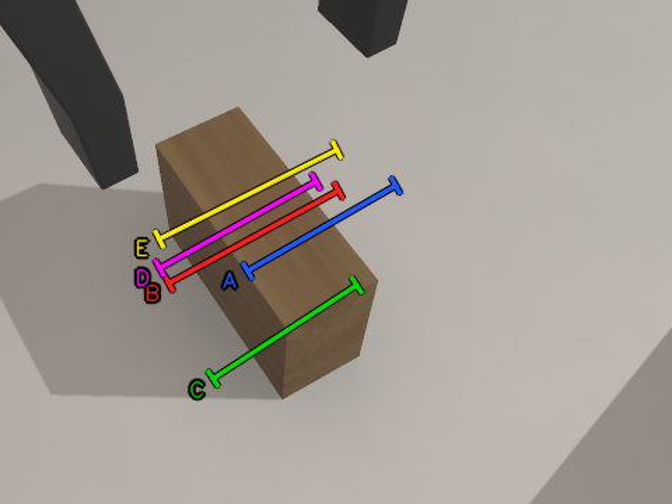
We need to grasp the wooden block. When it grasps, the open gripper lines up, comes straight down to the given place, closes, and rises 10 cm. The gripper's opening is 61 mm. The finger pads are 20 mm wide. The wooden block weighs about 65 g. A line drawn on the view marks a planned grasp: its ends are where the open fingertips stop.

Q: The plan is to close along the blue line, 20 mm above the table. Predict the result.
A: A finger hits the wooden block on the way in.
